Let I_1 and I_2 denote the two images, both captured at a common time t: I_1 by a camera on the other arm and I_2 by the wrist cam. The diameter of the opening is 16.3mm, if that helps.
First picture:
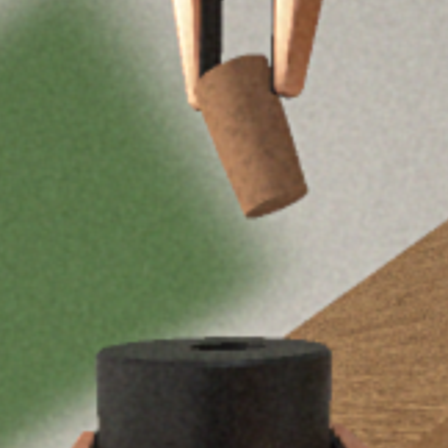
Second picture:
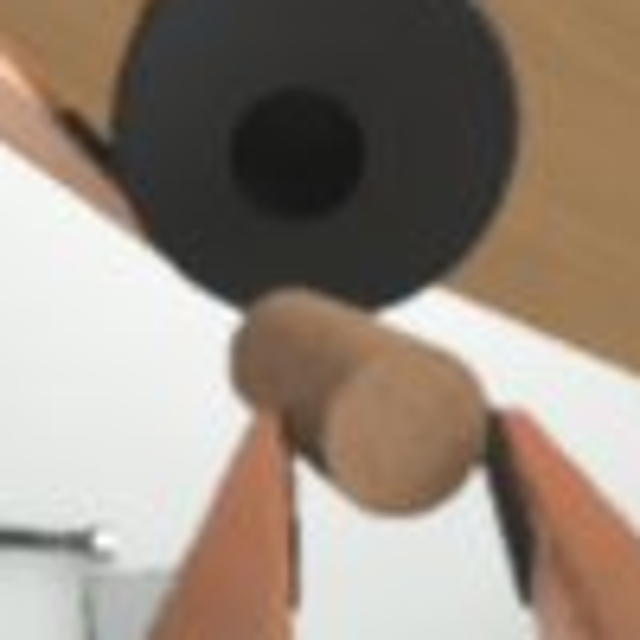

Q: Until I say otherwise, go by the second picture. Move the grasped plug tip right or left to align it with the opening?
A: right
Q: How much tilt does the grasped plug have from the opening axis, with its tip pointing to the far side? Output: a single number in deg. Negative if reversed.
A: 3
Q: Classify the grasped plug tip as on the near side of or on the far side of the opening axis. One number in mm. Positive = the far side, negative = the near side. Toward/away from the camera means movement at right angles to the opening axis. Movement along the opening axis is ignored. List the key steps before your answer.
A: The second picture: tip at (288,356), opening at (297,155)
The first picture: tip at (276,204), opening at (227,346)
Let g be the gap along the axis, d the offset away from the second picture's camera, and s the offset to the right in the second picture
s ≈ -3.2 mm
In the second picture it looks 20.9 mm out along the axis: 0.23 g + 0.97 d + 0.03 s = 20.9
In the first picture it looks 30.0 mm out along the axis: 0.99 g + 0.08 d + 0.05 s = 30.0
Solving: g = 29.3 mm, d = 14.7 mm
Final answer: 14.7
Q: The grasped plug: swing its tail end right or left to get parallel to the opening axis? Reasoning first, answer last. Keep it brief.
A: Tip at (288,356)
20 mm back along its center line: (367,406)
If it were straight, that would be at (293,426)
The difference has a component of 75.4 px right
At about 10.43 px/mm, that's 75.4 / 10.43 = 7.2 mm
Its tail end leans asin(7.2 / 20) = 21° that way, so its tip points left
Final answer: left
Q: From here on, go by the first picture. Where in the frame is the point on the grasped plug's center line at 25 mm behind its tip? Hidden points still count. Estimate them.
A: (237,94)
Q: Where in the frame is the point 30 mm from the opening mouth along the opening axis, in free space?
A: (226,197)
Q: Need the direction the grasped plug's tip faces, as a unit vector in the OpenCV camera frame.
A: [0.33, 0.94, -0.03]
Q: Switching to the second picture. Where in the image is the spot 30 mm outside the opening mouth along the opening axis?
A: (306,222)
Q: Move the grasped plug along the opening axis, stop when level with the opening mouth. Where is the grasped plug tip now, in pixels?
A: (282,276)
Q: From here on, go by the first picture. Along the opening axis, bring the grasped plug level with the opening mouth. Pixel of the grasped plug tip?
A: (276,340)
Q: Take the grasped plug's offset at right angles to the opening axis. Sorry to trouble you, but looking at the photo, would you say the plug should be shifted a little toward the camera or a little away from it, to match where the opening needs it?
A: toward
